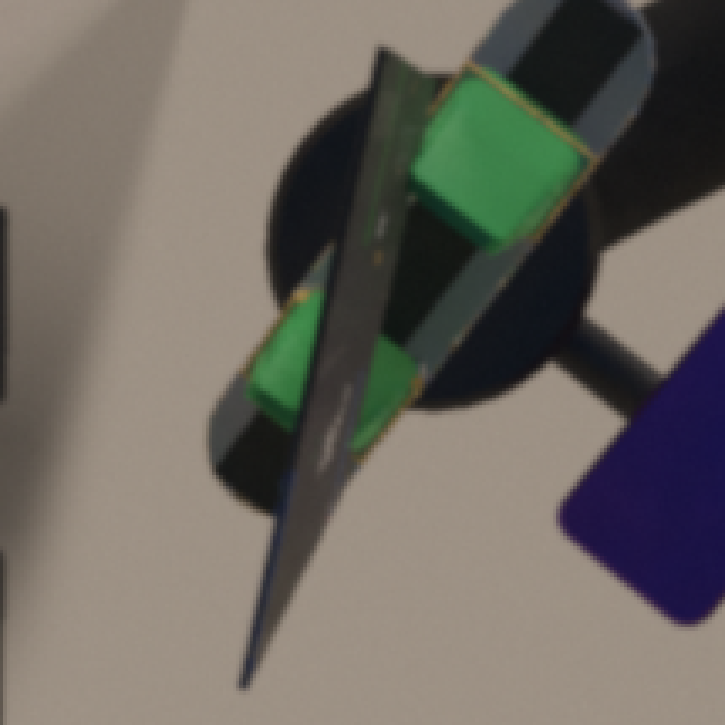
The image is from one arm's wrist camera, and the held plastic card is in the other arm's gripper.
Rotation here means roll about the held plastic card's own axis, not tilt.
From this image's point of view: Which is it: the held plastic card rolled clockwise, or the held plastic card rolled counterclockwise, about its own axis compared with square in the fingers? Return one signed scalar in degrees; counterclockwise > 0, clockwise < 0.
24
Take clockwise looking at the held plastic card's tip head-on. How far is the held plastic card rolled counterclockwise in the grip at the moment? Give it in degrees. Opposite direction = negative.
24
